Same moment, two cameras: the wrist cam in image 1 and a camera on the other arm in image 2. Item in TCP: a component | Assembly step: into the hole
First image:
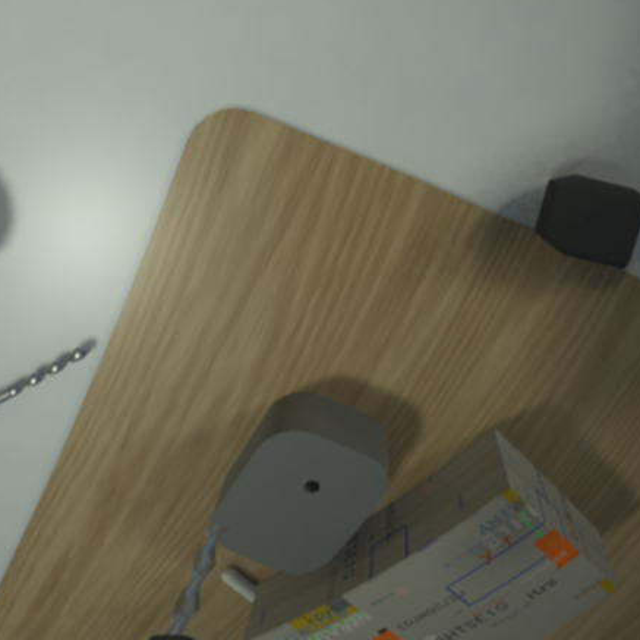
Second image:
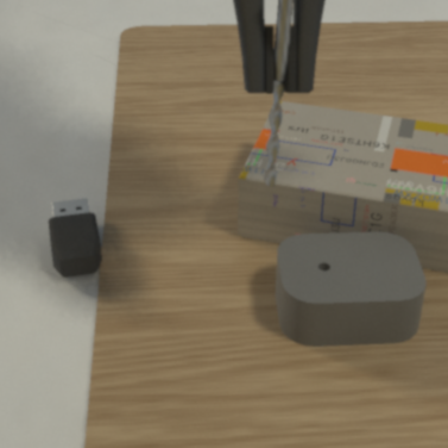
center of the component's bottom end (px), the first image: (217, 528)
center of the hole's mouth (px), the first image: (311, 486)
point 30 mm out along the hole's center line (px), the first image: (295, 584)
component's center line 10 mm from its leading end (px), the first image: (199, 576)
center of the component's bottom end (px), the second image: (269, 183)
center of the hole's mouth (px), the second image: (324, 266)
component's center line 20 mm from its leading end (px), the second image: (275, 111)
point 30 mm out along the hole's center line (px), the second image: (331, 180)
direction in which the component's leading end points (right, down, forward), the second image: [-0.06, 0.85, 0.53]
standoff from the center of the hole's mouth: 44.6 mm
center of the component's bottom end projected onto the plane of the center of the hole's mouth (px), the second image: (264, 322)
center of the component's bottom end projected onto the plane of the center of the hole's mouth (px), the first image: (262, 382)
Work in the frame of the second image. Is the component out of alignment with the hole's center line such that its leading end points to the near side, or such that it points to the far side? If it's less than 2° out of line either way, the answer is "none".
none
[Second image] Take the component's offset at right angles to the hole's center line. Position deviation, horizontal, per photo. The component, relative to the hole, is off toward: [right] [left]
Left
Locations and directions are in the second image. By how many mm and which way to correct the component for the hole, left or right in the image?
15.8 mm right
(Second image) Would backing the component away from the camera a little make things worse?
No
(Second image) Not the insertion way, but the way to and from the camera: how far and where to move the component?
25.3 mm farther from the camera
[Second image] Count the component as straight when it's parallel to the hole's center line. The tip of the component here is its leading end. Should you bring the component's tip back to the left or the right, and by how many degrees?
The right, 2°
